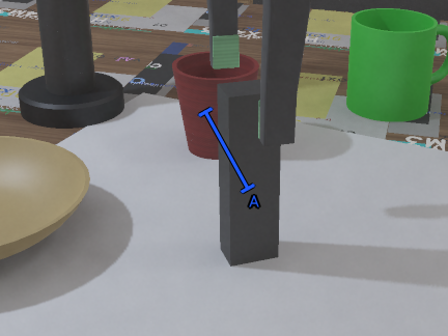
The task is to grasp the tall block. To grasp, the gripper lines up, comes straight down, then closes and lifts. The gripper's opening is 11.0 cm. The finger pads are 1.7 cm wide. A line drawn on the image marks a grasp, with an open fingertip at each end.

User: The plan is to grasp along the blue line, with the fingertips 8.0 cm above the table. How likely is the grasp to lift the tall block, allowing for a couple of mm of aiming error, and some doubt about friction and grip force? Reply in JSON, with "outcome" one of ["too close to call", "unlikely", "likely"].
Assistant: {"outcome": "likely"}
